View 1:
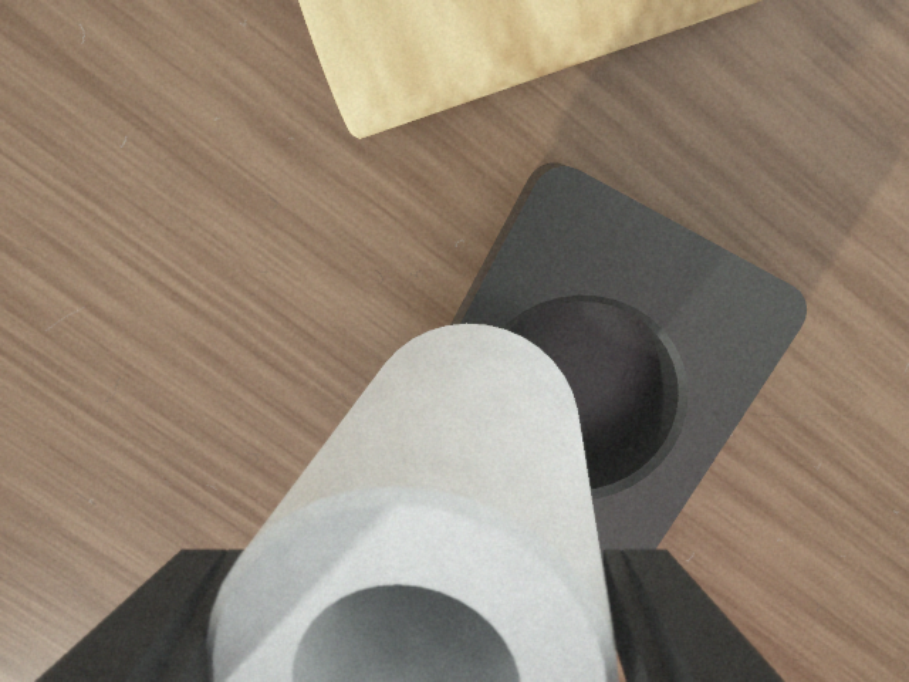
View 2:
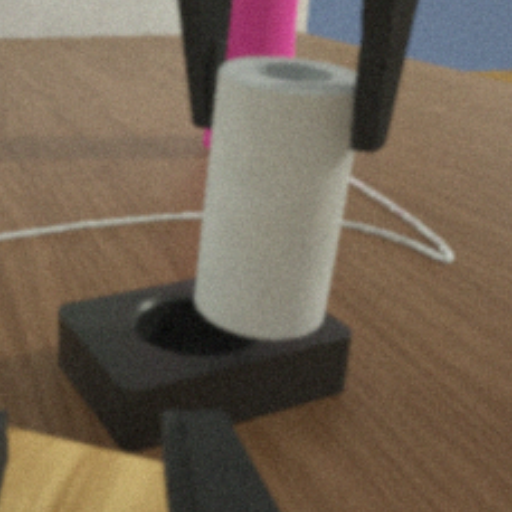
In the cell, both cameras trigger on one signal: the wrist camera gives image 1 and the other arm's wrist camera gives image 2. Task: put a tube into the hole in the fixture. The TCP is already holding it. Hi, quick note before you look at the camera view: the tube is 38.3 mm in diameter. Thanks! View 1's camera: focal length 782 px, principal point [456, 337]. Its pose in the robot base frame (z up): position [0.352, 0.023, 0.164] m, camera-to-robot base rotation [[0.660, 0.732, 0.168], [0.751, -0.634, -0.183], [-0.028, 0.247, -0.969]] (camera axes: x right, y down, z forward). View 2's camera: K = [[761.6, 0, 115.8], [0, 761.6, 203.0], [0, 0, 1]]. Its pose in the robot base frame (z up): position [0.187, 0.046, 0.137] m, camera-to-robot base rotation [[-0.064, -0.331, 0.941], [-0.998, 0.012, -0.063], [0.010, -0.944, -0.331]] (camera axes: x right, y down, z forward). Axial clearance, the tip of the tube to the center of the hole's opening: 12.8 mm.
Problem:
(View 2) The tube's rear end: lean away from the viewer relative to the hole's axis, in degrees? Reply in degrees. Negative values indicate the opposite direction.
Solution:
-3

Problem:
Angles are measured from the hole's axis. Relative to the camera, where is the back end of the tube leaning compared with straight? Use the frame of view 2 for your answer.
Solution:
Toward the camera

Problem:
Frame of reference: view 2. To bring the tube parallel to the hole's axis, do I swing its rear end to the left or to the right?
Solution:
left

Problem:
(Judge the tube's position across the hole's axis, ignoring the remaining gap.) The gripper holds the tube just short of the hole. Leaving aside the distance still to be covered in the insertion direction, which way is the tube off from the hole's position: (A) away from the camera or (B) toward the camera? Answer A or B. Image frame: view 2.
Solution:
B

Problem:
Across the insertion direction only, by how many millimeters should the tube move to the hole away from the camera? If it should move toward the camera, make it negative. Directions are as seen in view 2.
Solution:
+8.9 mm

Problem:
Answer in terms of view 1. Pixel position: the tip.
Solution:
[470, 429]

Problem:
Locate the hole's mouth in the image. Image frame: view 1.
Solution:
[579, 401]

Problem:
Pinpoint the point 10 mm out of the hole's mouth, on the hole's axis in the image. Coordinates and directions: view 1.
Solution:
[586, 419]

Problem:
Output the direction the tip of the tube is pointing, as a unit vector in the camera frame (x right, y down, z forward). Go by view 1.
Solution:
[0.10, -0.22, 0.97]

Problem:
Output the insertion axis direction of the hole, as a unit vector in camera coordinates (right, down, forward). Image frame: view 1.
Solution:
[0.03, -0.25, 0.97]

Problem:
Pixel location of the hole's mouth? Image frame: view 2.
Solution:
[195, 322]

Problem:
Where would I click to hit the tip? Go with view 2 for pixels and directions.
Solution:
[258, 303]

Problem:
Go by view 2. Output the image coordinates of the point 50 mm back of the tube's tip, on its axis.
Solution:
[281, 145]

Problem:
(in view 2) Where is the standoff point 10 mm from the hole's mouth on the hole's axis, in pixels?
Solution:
[197, 294]

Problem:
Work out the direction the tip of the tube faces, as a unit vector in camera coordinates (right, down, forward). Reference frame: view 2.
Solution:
[-0.05, 0.92, 0.39]

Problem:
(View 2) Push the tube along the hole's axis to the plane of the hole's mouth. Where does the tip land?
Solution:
[255, 341]

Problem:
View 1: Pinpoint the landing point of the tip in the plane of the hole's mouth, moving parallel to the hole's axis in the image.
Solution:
[471, 405]
